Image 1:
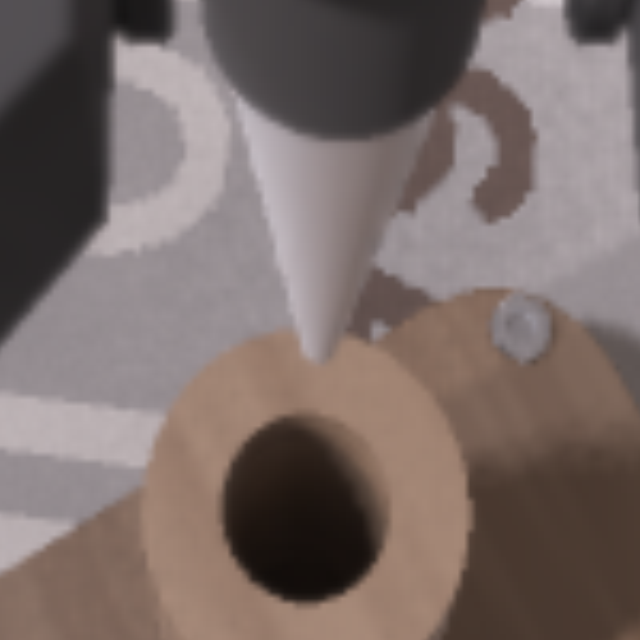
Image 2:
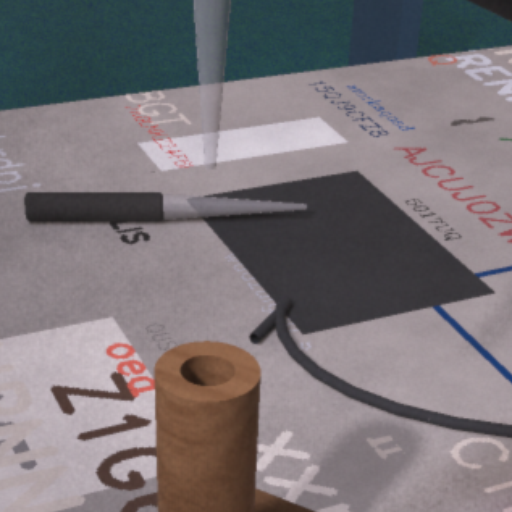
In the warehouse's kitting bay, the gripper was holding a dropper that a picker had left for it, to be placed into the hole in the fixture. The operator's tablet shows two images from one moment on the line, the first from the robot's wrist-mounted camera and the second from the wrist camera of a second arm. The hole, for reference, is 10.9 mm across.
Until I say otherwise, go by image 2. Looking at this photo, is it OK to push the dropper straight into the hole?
Yes. It's lined up and straight, so guide it straight in.
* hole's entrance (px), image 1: (305, 506)
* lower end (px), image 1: (320, 344)
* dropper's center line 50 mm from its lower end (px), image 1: (339, 35)
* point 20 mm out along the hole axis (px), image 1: (309, 440)
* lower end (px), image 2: (210, 167)
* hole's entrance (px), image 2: (207, 370)
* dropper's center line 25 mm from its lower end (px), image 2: (211, 19)
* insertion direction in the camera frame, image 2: [-0.05, 0.75, 0.66]
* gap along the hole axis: 42 mm
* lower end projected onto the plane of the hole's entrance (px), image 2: (208, 369)
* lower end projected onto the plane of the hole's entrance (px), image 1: (310, 501)
